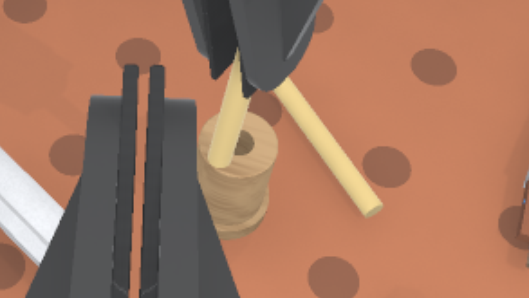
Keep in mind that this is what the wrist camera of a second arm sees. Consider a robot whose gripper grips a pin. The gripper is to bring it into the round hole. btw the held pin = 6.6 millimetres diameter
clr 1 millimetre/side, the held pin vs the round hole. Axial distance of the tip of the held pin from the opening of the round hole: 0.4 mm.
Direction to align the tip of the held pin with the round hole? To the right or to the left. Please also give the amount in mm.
Right, 4.2 mm
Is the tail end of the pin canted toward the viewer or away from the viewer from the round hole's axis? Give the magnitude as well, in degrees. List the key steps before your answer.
Tip at (219, 158)
30 mm back along its center line: (239, 90)
If it were straight, that would be at (232, 97)
The difference has a component of 7.6 px away from the viewer
At about 3.26 px/mm, that's 7.6 / 3.26 = 2.3 mm
Its tail end leans asin(2.3 / 30) = 4° that way, so its tip points toward the viewer
Final answer: Away, 4 degrees
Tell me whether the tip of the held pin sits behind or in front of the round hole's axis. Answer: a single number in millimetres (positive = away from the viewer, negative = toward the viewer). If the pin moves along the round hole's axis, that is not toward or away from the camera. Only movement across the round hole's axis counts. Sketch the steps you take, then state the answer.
Tip at (219, 158), round hole at (238, 142)
Gap along the axis ≈ 0.4 mm
Pushed straight in, it lands at (219, 159)
Its miss has a component of 20.8 px toward the viewer
Scale that way ≈ 3.04 px/mm
Offset = 20.8 / 3.04 = 6.8 mm
Final answer: -6.8
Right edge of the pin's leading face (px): (231, 161)
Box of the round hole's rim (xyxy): [223, 129, 254, 155]
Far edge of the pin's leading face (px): (221, 149)
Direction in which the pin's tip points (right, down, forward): [-0.07, 0.55, 0.83]
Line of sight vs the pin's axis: 36 degrees
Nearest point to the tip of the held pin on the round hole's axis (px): (238, 141)
